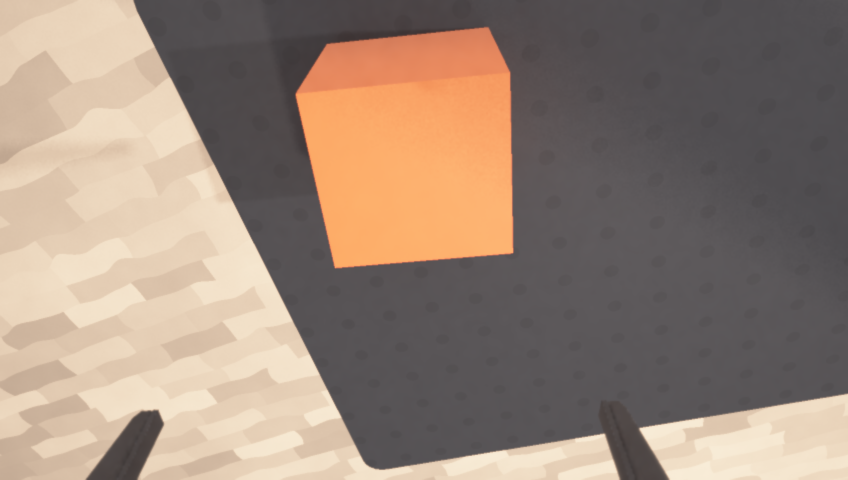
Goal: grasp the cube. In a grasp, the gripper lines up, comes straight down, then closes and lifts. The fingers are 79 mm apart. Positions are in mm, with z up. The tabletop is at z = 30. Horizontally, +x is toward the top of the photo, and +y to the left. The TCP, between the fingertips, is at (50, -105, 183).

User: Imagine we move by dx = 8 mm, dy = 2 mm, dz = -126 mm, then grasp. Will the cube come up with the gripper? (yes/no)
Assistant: yes
